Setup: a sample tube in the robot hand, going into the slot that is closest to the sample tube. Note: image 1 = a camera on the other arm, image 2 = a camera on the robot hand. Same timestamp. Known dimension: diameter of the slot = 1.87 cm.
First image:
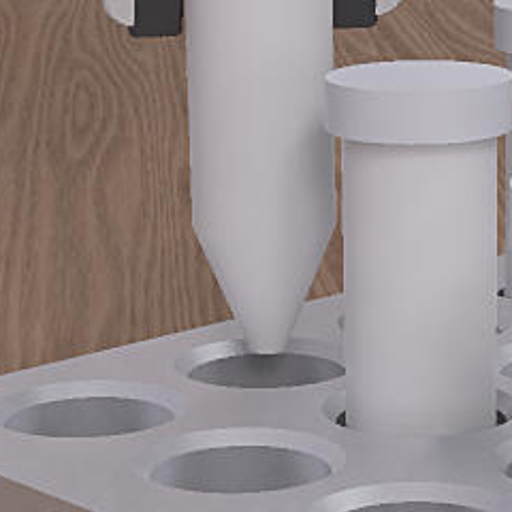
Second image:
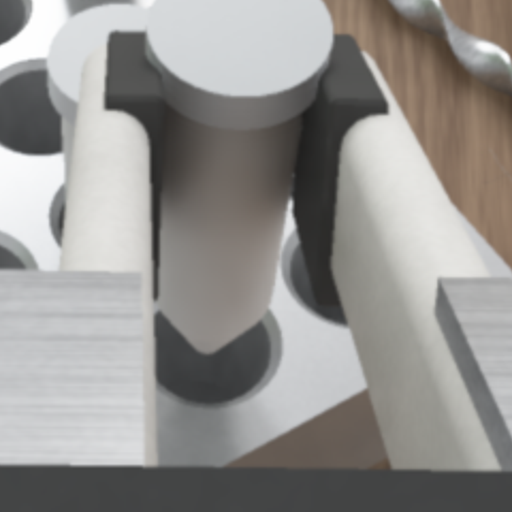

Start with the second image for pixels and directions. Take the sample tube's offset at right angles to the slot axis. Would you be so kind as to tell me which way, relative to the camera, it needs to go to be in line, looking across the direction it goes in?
Away from the camera

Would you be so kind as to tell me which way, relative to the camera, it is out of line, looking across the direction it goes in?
Toward the camera
